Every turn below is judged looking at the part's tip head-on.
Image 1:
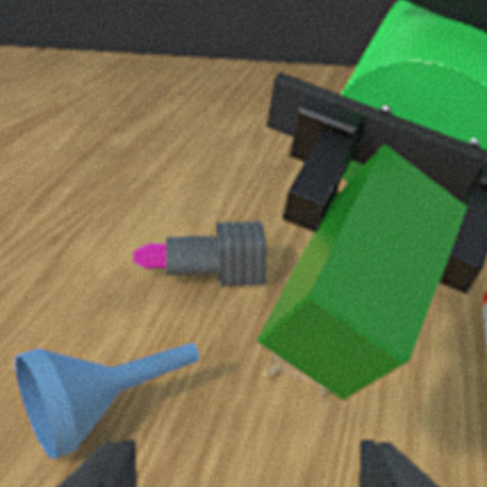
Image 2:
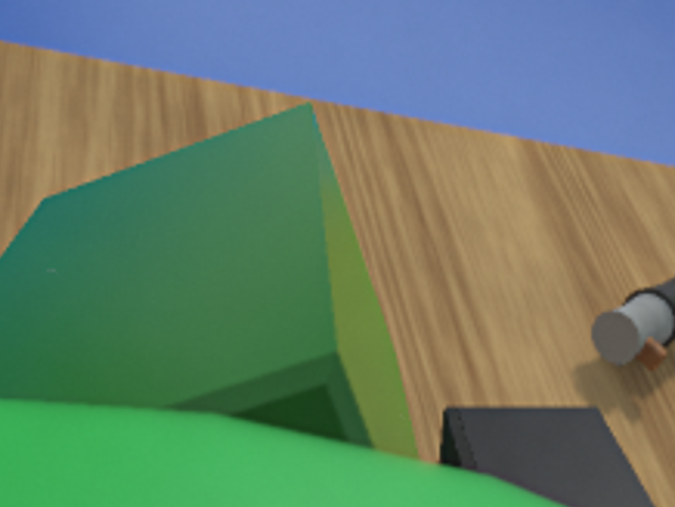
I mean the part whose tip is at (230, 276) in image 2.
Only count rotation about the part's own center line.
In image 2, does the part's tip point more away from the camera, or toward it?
away
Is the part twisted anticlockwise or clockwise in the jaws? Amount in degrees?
20° clockwise
